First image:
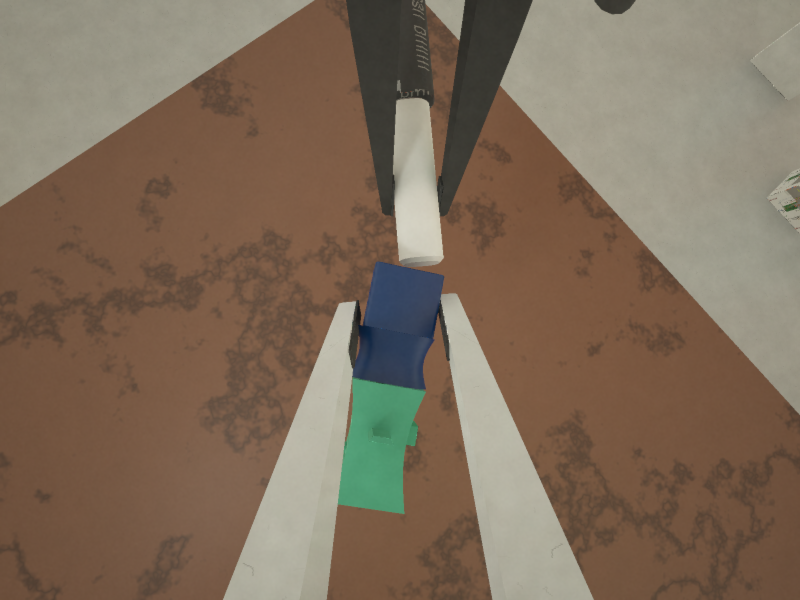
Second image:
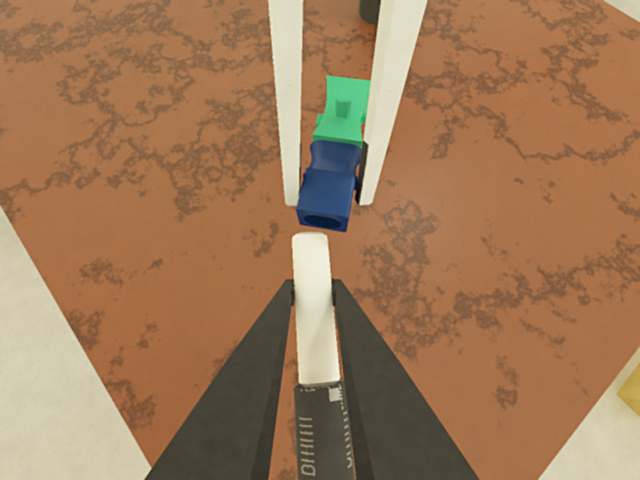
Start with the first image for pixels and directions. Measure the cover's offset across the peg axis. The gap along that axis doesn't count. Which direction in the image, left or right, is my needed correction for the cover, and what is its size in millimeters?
Right, 5.5 mm

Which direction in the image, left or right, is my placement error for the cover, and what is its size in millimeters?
Left, 5.5 mm

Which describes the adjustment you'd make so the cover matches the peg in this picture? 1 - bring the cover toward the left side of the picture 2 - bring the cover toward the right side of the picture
2

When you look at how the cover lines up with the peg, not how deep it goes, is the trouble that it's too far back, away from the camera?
No

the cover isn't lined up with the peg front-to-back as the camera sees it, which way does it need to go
back, away from the camera

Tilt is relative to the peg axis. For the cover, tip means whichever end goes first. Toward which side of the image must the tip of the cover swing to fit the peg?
Left

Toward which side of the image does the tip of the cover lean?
Right
